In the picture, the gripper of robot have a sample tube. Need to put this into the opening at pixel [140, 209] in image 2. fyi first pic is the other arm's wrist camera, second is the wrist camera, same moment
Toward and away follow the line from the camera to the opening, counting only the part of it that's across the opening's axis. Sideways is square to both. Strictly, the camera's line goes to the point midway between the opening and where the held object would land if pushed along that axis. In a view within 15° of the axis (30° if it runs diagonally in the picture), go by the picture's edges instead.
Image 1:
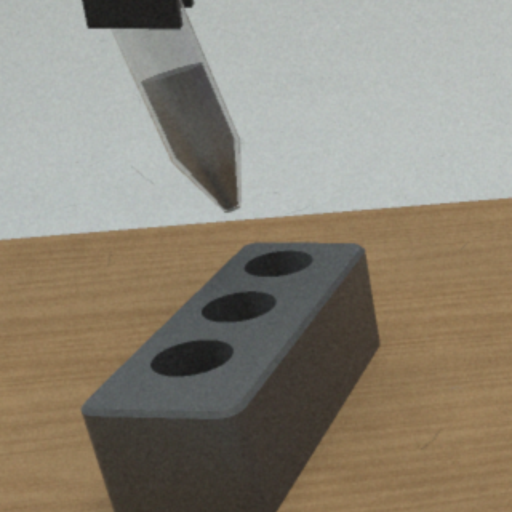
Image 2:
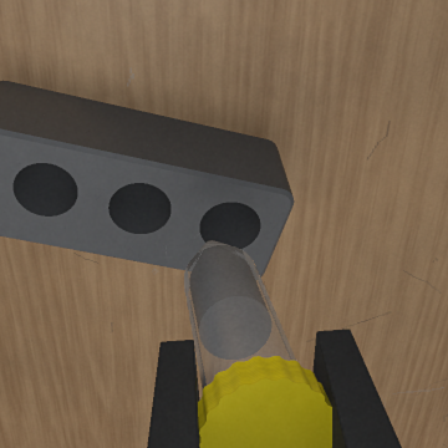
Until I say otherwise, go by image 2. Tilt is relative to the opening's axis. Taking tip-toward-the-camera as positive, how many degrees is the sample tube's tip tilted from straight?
-12 degrees
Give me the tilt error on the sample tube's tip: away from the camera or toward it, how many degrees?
Away from the camera, 12°
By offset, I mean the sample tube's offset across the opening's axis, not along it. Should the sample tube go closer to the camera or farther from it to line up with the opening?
Farther
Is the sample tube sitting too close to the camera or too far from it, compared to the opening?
Too close
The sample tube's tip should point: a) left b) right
b
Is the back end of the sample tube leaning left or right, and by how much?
Right, 4°
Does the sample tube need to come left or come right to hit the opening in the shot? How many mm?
Left, 19.3 mm
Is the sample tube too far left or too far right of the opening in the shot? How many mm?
Right, 19.3 mm
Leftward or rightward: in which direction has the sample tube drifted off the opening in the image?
Rightward
